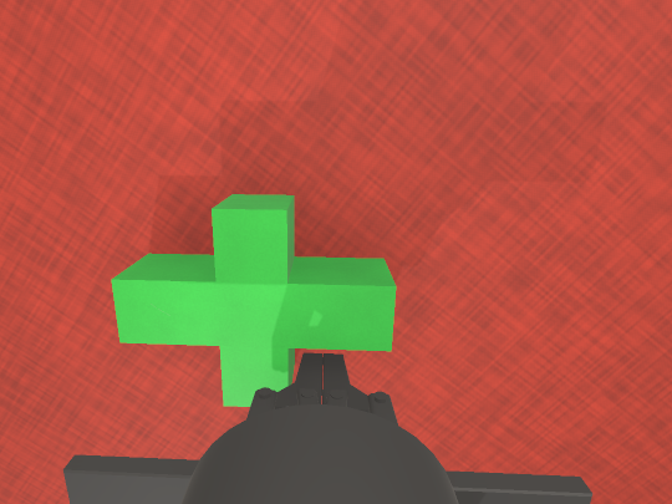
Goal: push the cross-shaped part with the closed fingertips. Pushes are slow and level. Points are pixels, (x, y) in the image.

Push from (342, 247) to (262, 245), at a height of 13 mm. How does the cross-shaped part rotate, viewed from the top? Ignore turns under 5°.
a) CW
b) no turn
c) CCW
c
